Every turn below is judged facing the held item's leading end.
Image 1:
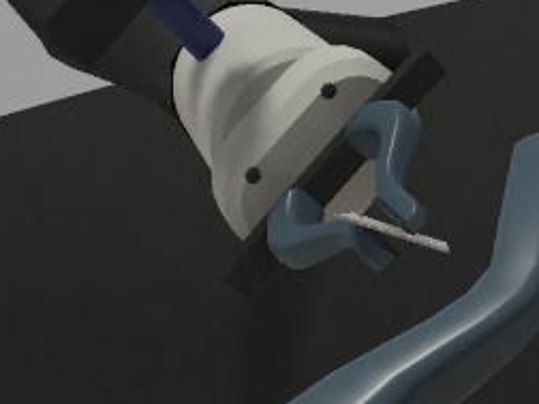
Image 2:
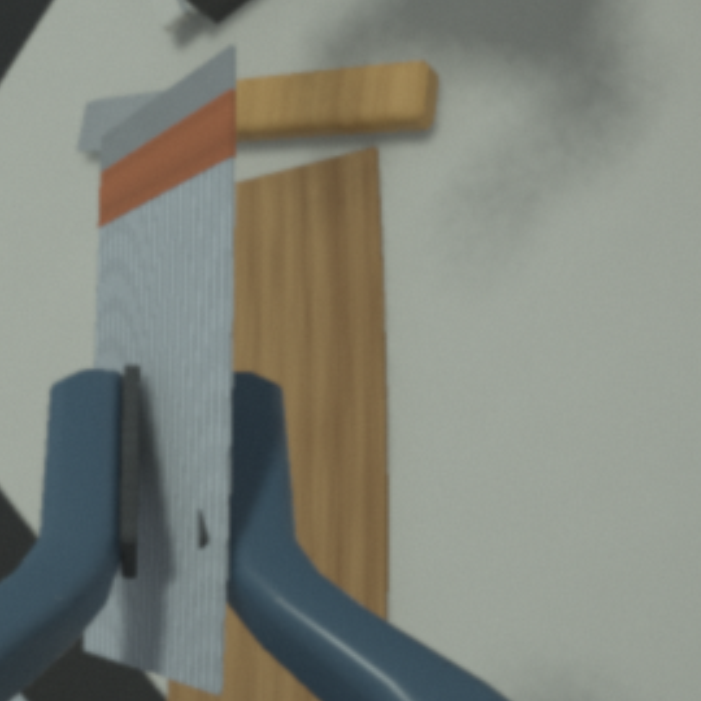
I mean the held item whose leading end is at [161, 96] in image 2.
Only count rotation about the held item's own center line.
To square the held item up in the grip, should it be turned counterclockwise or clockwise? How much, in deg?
Clockwise, 24 degrees

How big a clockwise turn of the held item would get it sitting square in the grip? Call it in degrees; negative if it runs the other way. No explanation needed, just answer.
+24

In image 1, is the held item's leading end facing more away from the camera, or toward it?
Toward
